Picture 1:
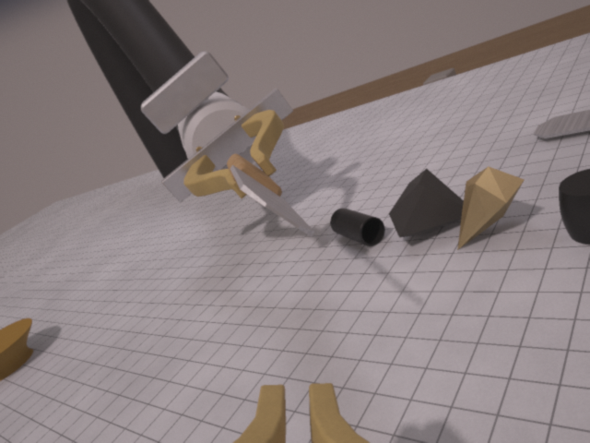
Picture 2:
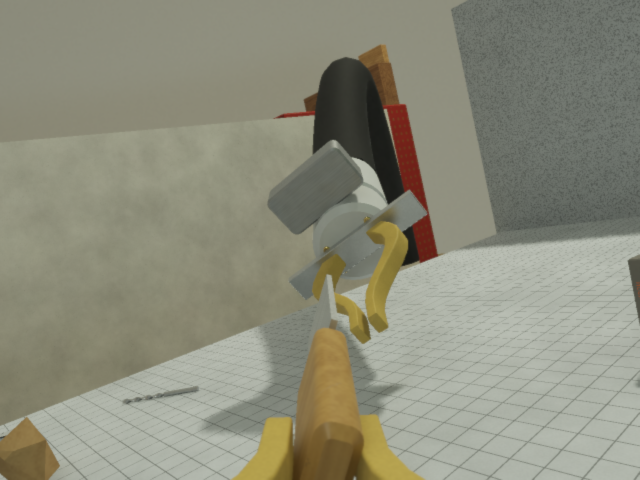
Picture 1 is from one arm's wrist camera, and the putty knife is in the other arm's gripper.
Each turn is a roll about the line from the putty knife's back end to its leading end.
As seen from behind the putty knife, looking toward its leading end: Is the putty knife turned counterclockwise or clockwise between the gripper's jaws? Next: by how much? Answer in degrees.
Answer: Clockwise, 16.7°
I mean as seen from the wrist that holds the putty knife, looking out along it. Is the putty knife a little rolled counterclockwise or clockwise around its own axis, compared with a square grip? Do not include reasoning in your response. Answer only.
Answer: Clockwise
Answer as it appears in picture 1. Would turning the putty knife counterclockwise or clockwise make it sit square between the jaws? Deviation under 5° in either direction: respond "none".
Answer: Clockwise
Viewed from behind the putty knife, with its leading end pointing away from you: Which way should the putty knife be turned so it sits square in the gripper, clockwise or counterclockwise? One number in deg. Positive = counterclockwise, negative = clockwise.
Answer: 16.7
